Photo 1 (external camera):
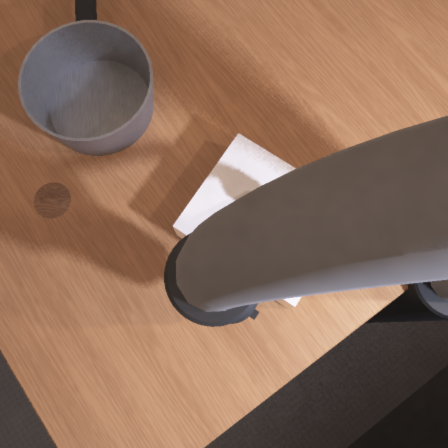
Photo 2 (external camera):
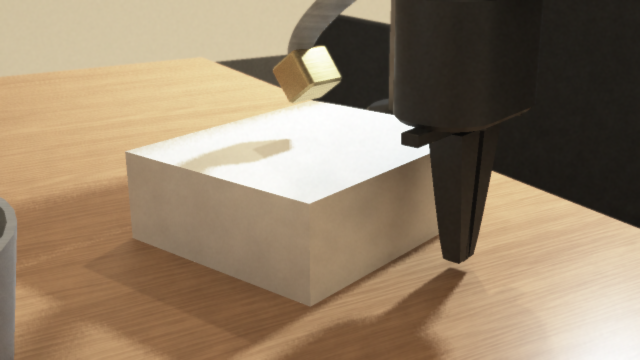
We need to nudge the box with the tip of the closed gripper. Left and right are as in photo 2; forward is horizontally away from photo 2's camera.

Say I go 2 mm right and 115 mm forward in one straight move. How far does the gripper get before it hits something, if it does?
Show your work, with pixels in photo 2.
Path of the gripper's tip: (458, 258) to (431, 184)
Height above the table: 6 mm to 6 mm
After 39 mm, a finger hits the box at (424, 155).
Answer: About 39 mm
